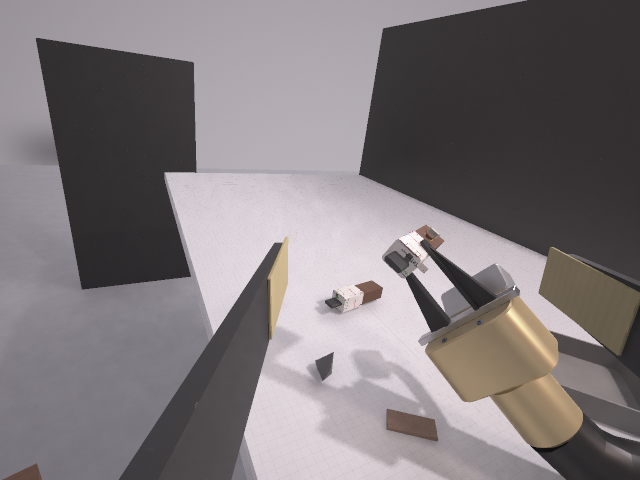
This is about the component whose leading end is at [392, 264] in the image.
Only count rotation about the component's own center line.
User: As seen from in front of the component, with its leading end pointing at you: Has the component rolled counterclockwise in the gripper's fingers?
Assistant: Yes
